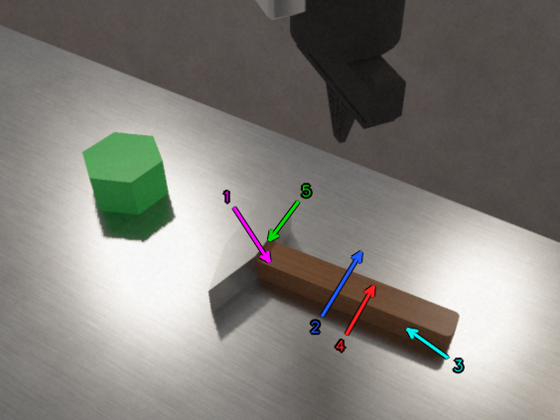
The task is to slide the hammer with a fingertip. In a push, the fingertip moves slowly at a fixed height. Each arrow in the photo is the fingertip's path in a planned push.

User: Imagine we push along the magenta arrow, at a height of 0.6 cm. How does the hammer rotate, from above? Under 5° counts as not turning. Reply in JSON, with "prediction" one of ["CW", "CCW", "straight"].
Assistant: {"prediction": "CW"}
